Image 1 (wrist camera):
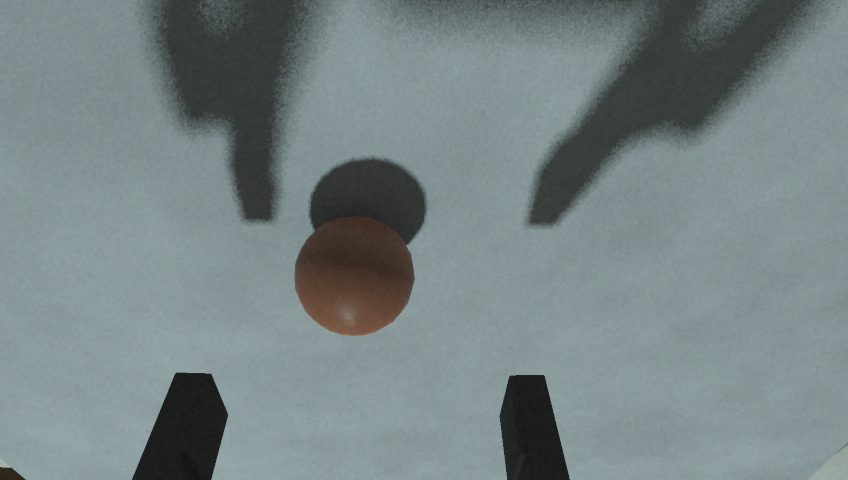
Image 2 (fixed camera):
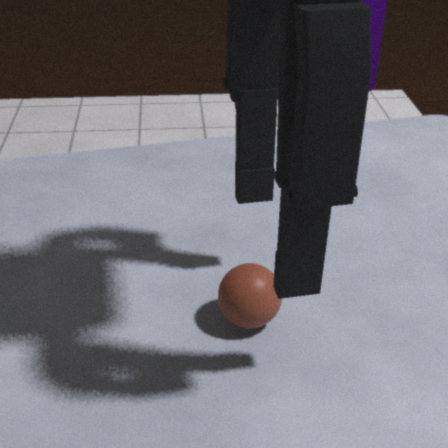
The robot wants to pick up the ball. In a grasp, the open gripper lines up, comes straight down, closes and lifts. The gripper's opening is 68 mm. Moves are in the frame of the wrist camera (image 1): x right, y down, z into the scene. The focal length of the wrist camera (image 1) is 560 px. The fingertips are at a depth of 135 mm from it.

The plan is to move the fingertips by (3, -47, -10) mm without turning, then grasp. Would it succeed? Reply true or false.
false

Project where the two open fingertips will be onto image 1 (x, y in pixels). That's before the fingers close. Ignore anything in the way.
(215, 196) and (522, 201)

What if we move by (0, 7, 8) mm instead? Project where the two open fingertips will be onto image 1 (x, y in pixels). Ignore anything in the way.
(232, 414) and (499, 415)

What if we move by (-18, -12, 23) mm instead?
(187, 329) and (430, 331)
